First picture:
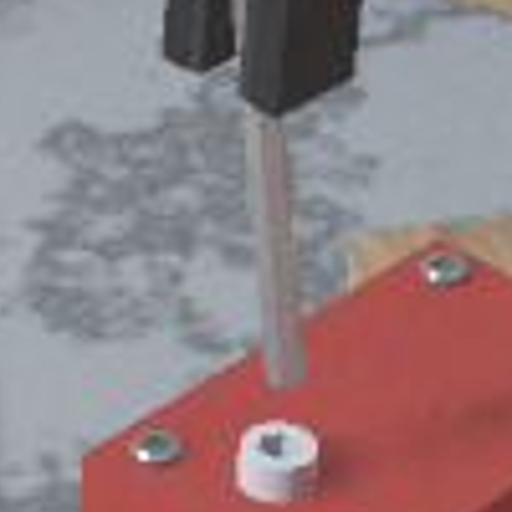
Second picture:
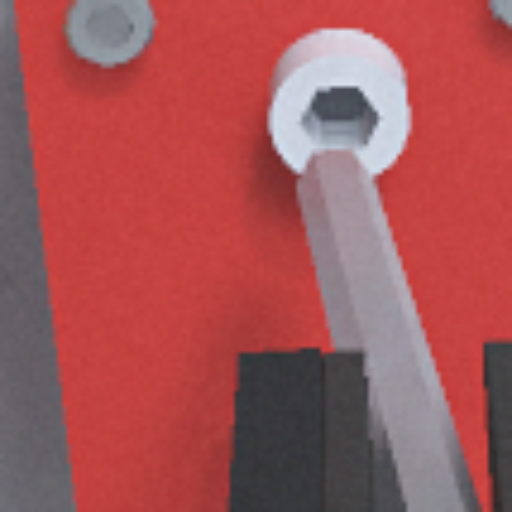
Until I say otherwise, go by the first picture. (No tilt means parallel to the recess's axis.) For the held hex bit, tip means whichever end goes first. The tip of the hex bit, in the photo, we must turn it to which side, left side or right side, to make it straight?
left

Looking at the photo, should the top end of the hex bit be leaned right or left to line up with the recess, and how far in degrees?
Right, 7°

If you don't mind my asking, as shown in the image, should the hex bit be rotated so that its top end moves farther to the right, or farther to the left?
Its top end should move 7° farther to the right.

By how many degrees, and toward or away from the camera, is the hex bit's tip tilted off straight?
2 degrees, away from the camera.

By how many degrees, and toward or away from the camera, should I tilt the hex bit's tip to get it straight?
2 degrees, toward the camera.
